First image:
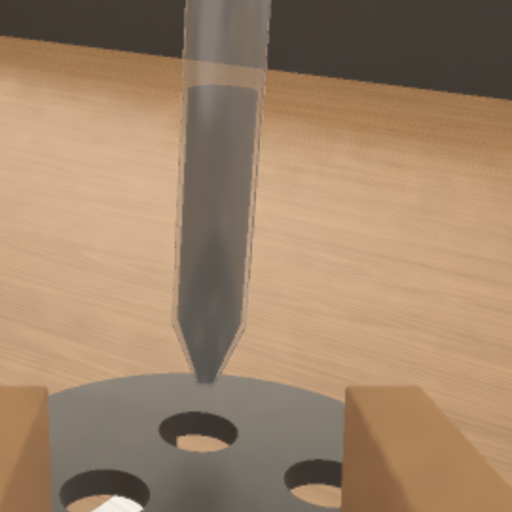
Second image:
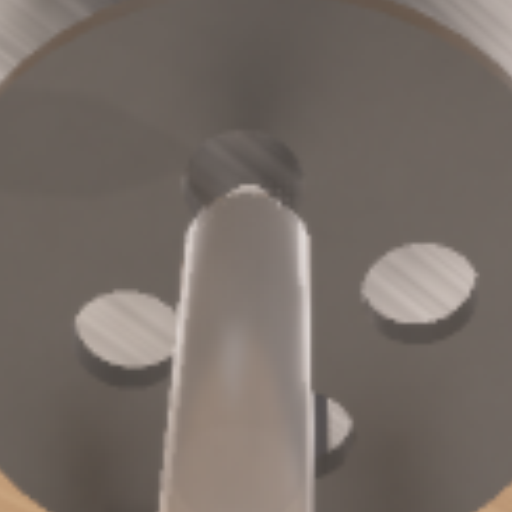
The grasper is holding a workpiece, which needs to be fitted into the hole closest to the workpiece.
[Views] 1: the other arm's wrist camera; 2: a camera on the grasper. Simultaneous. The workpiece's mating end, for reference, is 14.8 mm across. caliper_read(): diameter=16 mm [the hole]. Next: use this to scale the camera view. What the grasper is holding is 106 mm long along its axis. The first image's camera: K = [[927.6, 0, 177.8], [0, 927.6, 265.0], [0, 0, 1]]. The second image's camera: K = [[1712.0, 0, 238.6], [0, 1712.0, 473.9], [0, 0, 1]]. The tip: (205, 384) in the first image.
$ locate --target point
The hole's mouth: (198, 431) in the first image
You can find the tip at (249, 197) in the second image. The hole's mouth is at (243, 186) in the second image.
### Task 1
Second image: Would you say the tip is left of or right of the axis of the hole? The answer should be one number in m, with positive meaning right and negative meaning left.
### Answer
0.0008
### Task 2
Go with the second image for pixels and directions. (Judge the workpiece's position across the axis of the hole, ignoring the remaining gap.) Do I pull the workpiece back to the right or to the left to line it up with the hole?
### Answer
left
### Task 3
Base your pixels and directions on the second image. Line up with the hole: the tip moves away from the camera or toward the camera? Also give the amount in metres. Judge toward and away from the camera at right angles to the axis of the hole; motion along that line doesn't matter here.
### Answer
0.0031 m away
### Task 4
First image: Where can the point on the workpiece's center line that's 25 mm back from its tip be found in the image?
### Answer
(212, 267)
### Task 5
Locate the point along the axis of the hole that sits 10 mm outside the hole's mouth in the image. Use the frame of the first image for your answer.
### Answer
(200, 386)
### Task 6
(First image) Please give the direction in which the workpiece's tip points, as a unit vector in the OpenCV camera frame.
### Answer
[-0.04, 0.94, 0.33]
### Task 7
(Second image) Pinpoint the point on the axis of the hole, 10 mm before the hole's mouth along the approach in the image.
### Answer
(242, 223)
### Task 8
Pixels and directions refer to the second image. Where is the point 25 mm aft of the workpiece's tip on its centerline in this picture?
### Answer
(245, 299)
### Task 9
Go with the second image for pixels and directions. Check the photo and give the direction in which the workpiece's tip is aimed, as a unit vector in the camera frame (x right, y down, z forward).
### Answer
[0.02, -0.60, 0.80]
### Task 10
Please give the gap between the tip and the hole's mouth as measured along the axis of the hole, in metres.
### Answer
0.0089
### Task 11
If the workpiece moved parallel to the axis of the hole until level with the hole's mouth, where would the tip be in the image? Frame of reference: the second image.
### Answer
(250, 165)
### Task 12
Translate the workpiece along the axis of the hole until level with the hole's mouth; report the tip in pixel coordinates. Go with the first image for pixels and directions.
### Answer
(203, 423)
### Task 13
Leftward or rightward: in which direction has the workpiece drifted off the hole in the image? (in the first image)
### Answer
Rightward
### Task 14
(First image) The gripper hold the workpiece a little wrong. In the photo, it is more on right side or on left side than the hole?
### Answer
Right side
